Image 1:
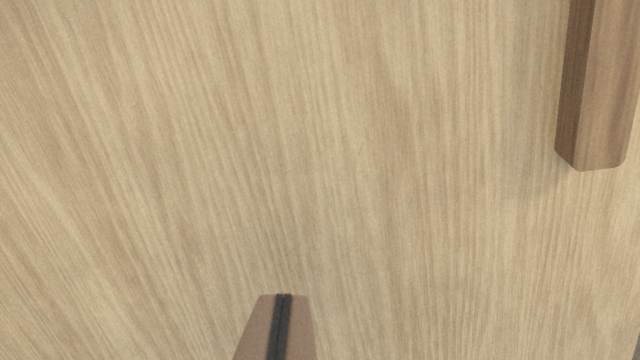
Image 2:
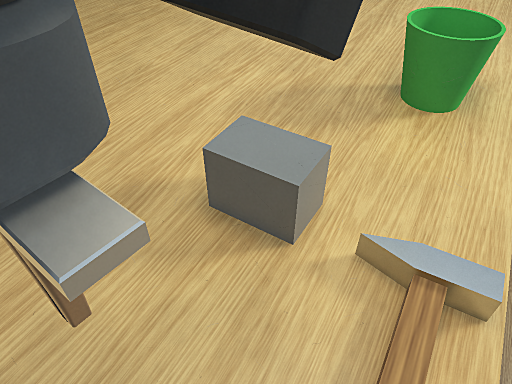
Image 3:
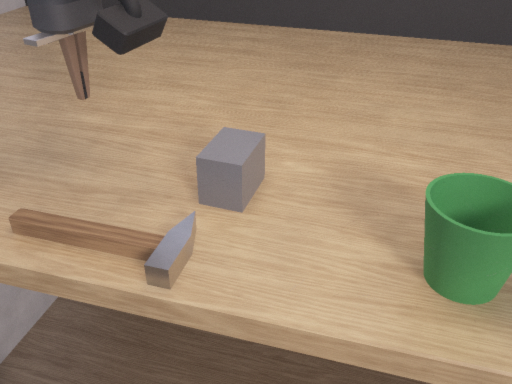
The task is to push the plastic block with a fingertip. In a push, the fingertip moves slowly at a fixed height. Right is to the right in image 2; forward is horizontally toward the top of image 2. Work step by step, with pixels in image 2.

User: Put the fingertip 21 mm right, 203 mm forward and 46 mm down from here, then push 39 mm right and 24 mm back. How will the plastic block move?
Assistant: Center of mass: (266, 177)
Path: (204, 115) to (252, 132)
Looking along the push, its line passes 23 mm left of the center of mass.
Pushing on the left turns it clockwise.
Answer: It slides, and turns clockwise by about 10° (seen from above).
